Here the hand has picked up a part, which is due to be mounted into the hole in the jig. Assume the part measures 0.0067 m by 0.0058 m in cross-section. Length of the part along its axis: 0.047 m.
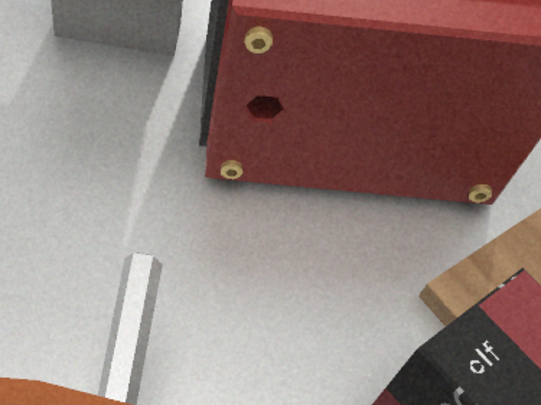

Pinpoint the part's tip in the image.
(144, 259)
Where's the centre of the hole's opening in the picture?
(264, 109)
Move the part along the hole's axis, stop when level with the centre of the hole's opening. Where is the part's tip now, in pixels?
(160, 74)
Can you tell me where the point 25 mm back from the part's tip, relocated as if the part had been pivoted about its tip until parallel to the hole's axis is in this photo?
(132, 391)
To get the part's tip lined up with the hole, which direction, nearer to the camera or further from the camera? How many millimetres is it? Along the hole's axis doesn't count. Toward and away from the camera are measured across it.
Further, 8 mm
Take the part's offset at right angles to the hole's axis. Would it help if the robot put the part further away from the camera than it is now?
Yes
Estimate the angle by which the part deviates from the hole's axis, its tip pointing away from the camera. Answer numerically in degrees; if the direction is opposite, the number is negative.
-8
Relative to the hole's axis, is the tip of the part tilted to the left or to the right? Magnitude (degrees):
Right, 6°
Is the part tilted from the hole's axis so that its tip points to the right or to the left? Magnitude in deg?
Right, 6°
